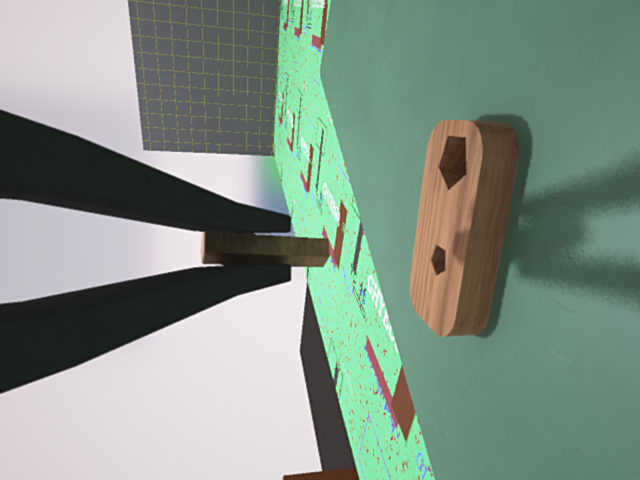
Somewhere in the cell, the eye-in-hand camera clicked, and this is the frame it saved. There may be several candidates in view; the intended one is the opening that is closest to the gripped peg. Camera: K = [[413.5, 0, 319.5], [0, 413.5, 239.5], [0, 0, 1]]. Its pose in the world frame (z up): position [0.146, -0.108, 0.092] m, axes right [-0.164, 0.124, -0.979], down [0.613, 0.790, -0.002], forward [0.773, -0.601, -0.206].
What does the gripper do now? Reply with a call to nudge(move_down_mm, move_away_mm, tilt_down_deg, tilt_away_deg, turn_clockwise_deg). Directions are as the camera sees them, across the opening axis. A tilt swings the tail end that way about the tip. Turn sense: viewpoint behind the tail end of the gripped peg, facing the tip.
nudge(3.5, -3.2, 2, 10, 18)
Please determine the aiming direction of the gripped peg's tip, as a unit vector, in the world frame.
[0.17, -0.07, -0.98]
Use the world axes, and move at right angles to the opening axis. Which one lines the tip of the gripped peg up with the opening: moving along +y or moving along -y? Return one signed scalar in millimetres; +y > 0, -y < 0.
4.7
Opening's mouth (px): (438, 260)
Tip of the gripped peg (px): (324, 251)
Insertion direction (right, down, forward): [0.98, 0.00, 0.21]
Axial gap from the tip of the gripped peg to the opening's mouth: 44.5 mm
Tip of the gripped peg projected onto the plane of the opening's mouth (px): (434, 251)
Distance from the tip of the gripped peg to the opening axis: 4.7 mm
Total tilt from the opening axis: 10.3°
